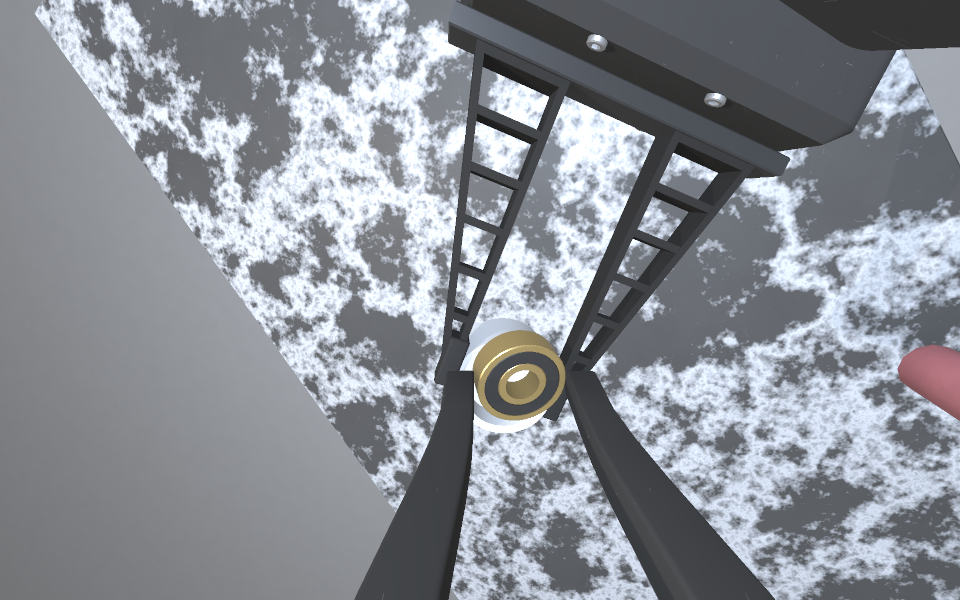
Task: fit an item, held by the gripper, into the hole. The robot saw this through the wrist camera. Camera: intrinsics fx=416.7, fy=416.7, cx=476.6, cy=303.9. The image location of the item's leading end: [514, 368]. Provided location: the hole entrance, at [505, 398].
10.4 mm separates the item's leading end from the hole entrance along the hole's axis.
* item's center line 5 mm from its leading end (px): [519, 378]
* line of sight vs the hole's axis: 38°
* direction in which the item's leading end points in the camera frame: [-0.18, -0.42, 0.89]
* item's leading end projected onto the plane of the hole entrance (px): [511, 348]
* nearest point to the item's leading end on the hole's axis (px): [507, 420]
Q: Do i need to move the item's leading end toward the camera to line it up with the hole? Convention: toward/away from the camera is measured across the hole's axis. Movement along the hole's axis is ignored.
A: no
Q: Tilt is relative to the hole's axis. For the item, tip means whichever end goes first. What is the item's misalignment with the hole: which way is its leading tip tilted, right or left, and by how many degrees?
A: Left, 10 degrees
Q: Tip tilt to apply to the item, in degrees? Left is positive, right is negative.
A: -10°
